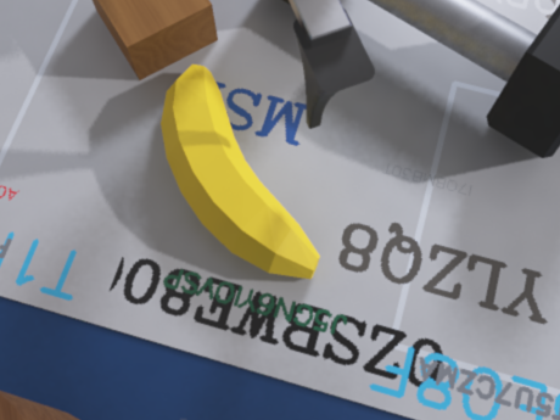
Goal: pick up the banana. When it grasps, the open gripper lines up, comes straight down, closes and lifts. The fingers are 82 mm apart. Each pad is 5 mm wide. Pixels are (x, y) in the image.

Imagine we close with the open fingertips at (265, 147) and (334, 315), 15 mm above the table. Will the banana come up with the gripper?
No.
